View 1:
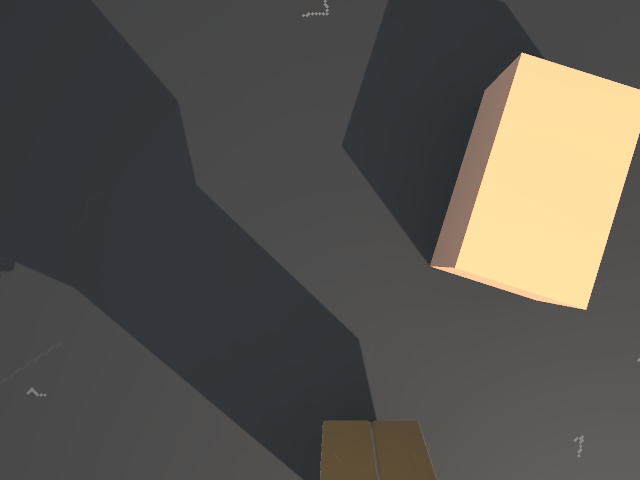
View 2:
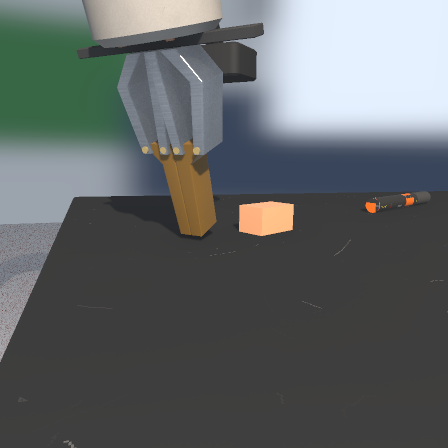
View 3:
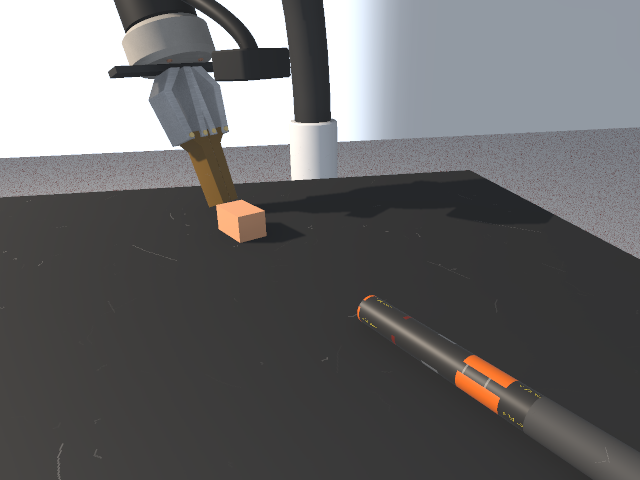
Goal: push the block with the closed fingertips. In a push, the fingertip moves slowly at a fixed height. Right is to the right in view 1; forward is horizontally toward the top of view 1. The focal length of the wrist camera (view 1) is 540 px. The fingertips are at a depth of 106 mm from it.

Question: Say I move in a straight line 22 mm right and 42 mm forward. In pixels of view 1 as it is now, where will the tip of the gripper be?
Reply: (478, 256)

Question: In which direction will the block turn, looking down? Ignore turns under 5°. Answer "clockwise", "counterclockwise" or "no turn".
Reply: no turn
